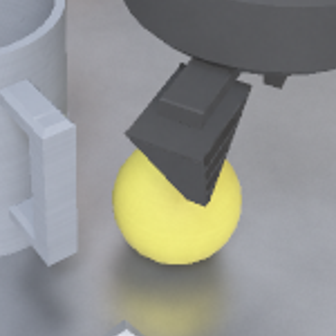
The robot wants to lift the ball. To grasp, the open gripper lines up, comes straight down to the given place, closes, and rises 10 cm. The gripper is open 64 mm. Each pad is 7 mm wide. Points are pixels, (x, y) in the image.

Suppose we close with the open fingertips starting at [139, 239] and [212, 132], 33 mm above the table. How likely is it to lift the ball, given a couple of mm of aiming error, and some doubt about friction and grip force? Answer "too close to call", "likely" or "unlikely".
too close to call
